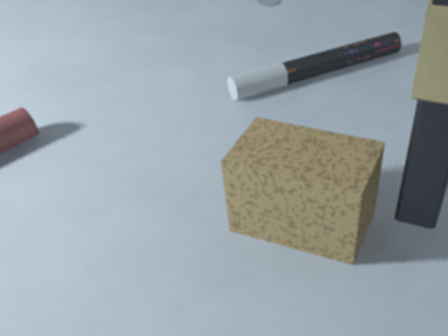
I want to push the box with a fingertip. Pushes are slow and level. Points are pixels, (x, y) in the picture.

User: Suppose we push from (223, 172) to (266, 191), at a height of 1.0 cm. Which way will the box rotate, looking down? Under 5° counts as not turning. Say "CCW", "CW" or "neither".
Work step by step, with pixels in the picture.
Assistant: In the picture, it goes mostly right.
The center of mass is at (303, 188). Projected to the push's height, it's at (302, 207).
The push's line passes through the center of mass.
Pushing right, through the center of mass, slides it with almost no turn.
Answer: neither
